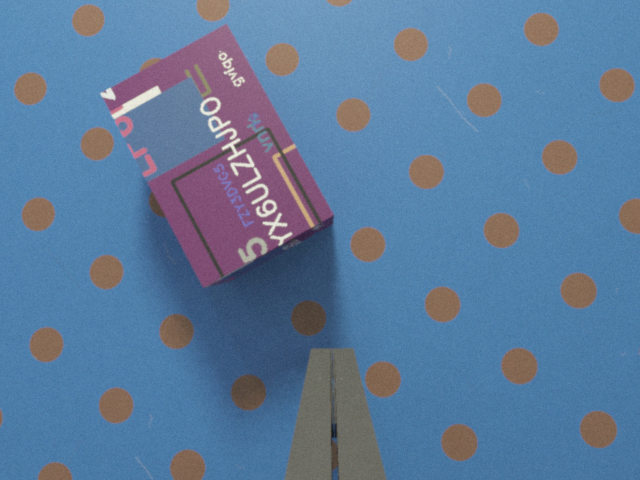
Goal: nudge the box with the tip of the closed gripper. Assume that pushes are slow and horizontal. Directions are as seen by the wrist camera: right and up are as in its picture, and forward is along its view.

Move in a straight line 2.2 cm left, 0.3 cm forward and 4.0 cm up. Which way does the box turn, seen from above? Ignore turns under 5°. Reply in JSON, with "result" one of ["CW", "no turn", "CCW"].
{"result": "no turn"}
